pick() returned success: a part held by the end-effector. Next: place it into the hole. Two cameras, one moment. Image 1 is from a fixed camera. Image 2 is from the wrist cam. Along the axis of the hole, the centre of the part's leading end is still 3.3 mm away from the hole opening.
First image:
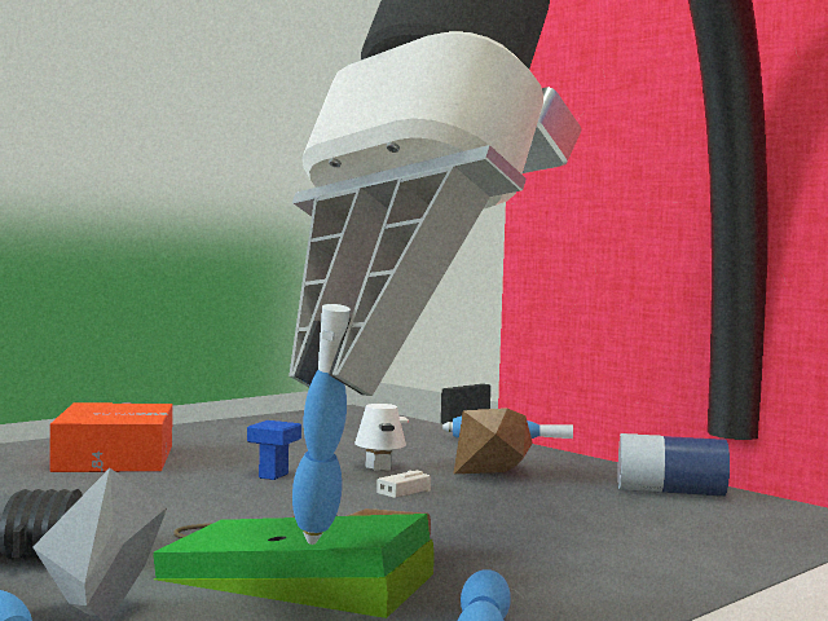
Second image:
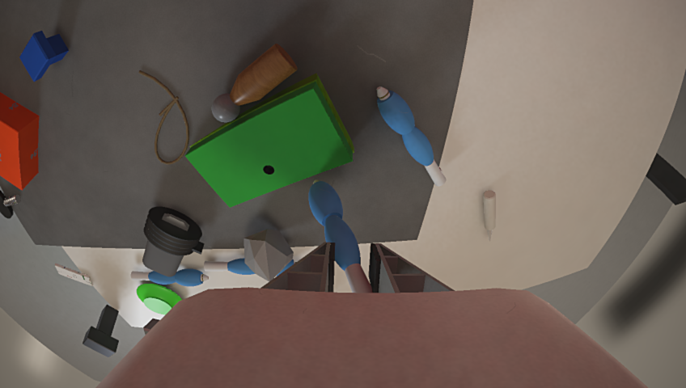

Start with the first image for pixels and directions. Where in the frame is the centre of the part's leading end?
(311, 542)
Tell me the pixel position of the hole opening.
(277, 538)
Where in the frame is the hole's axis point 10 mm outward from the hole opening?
(274, 514)
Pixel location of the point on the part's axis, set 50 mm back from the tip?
(324, 421)
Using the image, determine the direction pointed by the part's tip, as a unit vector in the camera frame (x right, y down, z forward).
[-0.12, 0.96, 0.26]
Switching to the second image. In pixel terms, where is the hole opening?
(268, 169)
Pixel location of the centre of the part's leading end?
(316, 181)
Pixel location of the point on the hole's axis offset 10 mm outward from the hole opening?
(265, 179)
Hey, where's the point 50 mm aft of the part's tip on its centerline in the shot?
(339, 238)
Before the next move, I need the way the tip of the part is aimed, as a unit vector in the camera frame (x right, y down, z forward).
[-0.31, -0.66, 0.69]
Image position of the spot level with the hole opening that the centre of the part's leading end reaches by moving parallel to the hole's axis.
(316, 178)
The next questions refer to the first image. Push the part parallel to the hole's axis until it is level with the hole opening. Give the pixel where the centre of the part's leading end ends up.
(312, 550)
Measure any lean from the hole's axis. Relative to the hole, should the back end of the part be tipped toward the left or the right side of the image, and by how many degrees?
Toward the left side, 10.7 degrees
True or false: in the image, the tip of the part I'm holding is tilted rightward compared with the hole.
False
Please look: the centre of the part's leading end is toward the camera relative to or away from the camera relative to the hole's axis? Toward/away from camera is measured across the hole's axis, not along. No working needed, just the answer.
Toward
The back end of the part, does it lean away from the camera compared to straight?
No
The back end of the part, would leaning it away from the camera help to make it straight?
Yes
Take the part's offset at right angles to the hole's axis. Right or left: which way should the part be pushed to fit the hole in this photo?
It should be pushed to the left.
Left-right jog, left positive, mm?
13.4 mm
